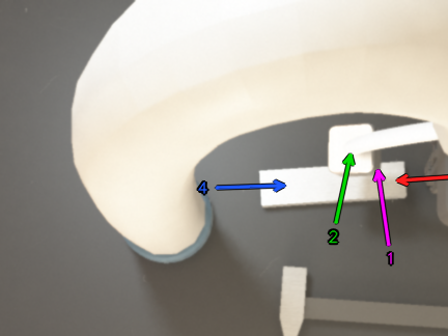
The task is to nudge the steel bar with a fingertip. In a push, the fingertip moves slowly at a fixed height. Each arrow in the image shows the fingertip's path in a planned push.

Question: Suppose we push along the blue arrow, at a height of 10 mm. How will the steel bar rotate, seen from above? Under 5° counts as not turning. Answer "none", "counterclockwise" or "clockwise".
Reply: none
